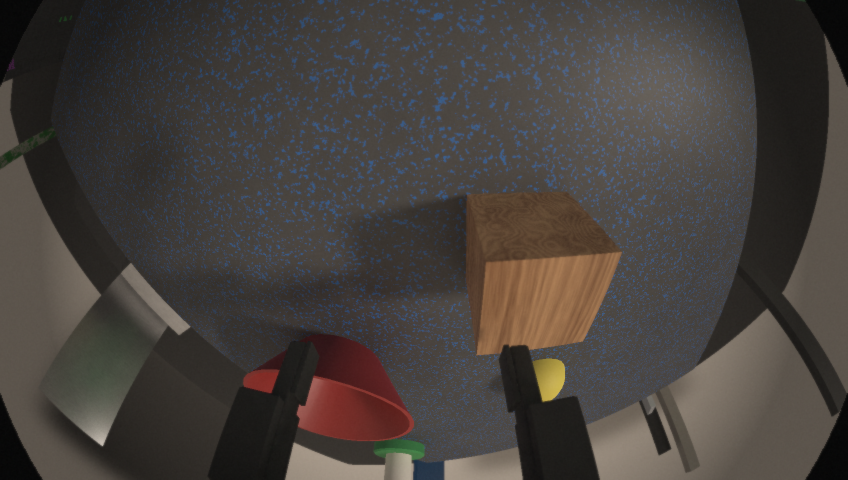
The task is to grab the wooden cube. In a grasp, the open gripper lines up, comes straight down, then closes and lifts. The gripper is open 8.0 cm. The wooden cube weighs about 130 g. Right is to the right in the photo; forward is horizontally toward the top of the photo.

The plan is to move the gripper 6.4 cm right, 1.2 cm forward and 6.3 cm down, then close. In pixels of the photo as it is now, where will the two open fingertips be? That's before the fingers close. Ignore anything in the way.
(454, 247) and (580, 245)

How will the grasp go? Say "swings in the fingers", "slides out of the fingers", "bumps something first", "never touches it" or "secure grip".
secure grip
